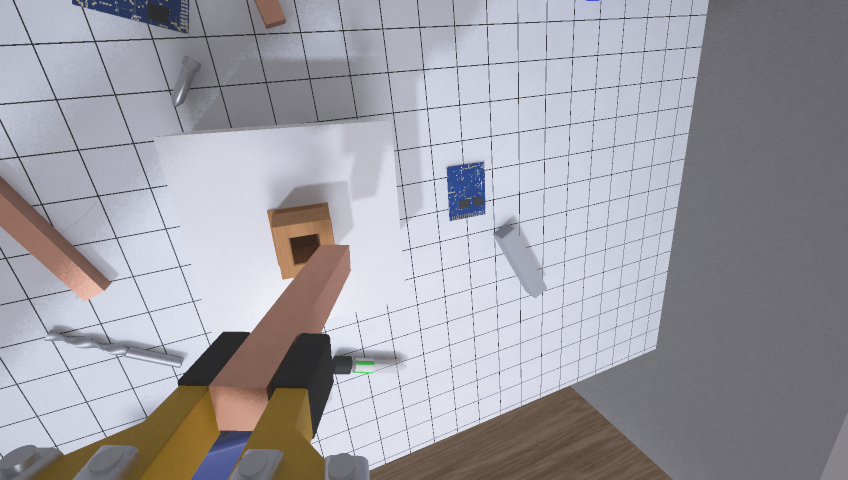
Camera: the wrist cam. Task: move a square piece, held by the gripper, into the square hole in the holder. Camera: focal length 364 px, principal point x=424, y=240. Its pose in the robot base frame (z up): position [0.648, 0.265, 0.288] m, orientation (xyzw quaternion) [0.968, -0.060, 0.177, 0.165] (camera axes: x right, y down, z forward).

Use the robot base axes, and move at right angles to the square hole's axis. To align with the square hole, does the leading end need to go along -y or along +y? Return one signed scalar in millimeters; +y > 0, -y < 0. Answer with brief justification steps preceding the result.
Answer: Move right ≈ -11.4 mm, along [0.99, 0.14, 0.00]
Move farther from the camera ≈ -1.7 mm, along [0.14, -0.99, 0.00]
y: -11.4 × 0.14 + -1.7 × -0.99 = 0.1 mm
Answer: +0.1
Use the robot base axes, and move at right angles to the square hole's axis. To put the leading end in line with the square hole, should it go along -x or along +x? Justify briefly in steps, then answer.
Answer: Move right ≈ -11.4 mm, along [0.99, 0.14, 0.00]
Move farther from the camera ≈ -1.7 mm, along [0.14, -0.99, 0.00]
x: -11.4 × 0.99 + -1.7 × 0.14 = -11.5 mm
Answer: -x
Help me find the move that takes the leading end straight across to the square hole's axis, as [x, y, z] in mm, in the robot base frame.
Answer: [-11.5, 0.0, 0.0]
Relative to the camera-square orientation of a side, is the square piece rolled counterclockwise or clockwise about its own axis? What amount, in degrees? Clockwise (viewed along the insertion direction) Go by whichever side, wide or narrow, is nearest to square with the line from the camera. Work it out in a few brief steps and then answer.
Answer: Across its leading end, its midline runs from x=322, y=257 to x=350, y=258
Square to the camera, that would run from x=323, y=250 to x=348, y=264
So it's rolled about 32° counterclockwise
Answer: Counterclockwise, 32 degrees
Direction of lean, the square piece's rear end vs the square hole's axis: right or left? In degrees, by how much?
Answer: Left, 22 degrees
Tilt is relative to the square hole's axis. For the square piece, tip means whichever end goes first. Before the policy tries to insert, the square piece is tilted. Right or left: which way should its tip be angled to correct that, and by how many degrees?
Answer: Left, 22 degrees
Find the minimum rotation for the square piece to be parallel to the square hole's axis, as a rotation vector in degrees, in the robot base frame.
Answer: [0, 22, 0]
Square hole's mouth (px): x=306, y=249
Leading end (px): x=336, y=257
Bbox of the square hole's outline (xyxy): [289, 233, 323, 264]
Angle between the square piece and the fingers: 0 degrees
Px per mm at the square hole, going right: 2.1
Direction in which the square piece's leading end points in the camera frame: [0.01, -0.34, 0.94]
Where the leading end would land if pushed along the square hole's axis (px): x=330, y=245
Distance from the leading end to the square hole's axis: 11.5 mm
